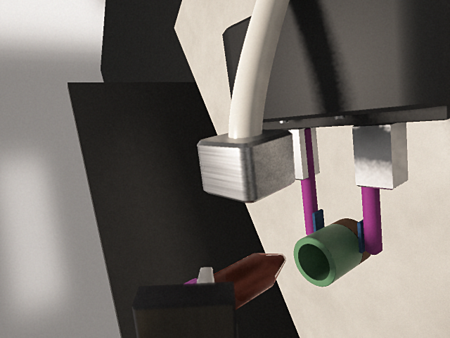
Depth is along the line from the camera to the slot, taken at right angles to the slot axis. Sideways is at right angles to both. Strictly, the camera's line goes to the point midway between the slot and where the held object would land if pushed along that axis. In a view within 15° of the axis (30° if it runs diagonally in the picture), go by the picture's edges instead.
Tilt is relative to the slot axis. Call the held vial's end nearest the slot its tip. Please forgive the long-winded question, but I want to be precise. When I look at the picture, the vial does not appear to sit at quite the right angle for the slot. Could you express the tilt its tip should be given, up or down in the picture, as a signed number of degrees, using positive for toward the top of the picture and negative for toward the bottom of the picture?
-2°
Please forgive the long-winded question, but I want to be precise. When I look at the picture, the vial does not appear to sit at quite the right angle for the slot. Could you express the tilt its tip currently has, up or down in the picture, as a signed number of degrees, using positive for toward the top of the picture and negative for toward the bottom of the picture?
+2°
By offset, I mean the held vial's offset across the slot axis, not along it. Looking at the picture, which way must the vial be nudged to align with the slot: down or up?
Down
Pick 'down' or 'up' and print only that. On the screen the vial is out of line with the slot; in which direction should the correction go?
down
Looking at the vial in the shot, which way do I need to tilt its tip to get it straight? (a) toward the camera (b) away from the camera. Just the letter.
b
